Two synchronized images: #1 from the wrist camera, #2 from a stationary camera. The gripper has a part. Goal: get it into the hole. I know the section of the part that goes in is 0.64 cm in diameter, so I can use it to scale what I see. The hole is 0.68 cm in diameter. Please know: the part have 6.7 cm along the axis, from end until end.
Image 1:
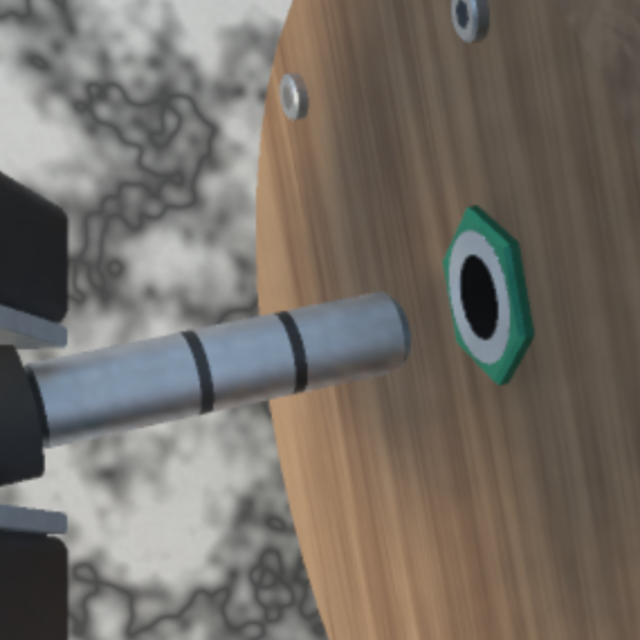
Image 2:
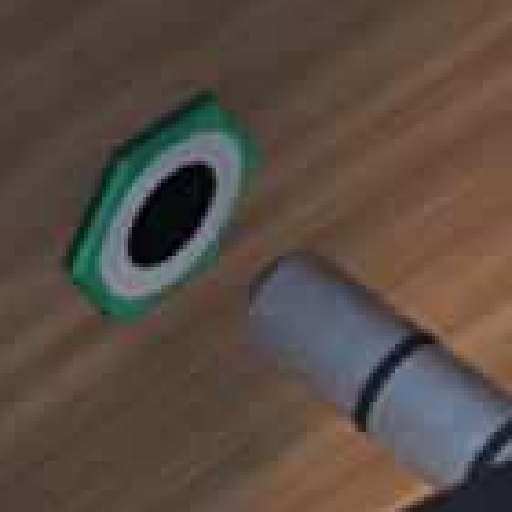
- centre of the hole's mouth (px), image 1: (479, 297)
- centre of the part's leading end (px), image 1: (399, 329)
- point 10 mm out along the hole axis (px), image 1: (363, 318)
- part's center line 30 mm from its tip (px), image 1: (24, 409)
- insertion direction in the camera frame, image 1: [0.88, -0.23, 0.41]
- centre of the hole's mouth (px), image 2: (171, 214)
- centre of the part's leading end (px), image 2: (271, 288)
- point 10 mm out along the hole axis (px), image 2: (302, 312)
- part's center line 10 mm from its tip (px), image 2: (408, 392)
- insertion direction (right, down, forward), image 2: [-0.67, -0.54, 0.51]
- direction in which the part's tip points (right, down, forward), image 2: [-0.69, -0.56, 0.46]
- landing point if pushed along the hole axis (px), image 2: (187, 226)
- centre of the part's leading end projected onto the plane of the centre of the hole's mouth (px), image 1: (473, 315)
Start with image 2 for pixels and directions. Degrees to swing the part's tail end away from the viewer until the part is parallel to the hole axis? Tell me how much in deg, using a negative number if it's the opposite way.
-3
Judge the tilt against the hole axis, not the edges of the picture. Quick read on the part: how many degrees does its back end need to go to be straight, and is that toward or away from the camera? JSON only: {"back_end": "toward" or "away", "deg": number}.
{"back_end": "toward", "deg": 3}
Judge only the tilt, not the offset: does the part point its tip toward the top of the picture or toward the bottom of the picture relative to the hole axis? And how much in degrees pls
0 deg
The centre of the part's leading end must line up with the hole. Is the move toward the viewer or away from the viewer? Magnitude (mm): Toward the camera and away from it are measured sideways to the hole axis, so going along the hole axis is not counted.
toward, 2.2 mm
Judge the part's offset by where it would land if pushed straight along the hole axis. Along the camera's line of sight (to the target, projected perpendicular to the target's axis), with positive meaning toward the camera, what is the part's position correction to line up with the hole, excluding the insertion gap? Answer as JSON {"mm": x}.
{"mm": 2.2}
